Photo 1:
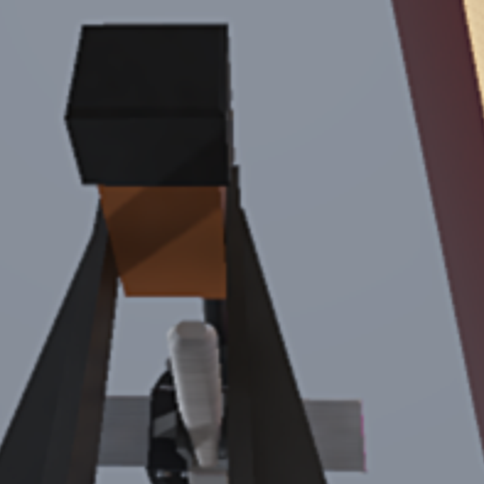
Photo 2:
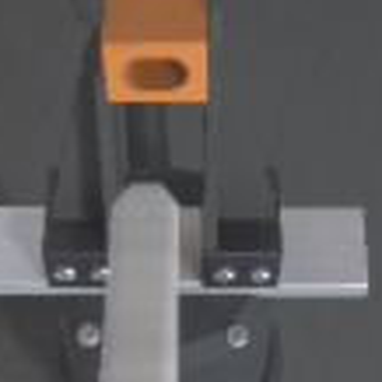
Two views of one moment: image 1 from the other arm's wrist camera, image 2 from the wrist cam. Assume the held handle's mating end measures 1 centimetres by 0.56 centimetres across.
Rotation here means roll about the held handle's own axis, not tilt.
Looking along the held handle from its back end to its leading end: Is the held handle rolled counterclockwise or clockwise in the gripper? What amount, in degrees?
0°
